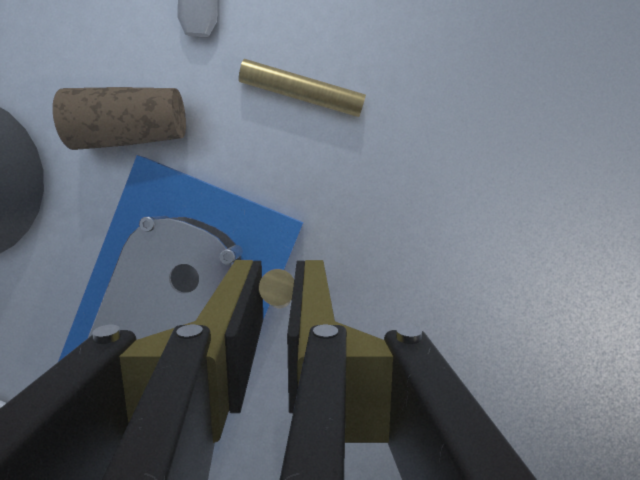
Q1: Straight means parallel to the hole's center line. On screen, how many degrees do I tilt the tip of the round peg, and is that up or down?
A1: 13°, up
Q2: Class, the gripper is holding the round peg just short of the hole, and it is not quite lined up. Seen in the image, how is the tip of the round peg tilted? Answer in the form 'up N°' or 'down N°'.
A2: down 13°
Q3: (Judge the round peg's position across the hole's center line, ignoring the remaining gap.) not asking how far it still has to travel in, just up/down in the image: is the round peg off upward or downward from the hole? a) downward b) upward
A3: a
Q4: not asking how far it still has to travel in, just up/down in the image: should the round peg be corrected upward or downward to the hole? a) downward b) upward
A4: b
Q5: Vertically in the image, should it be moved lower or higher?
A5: Higher
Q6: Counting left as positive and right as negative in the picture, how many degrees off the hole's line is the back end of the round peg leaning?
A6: -4°
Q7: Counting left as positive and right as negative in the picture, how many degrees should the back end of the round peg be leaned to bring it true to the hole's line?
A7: 4°
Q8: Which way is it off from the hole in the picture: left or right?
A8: Right
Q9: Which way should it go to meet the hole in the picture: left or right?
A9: Left
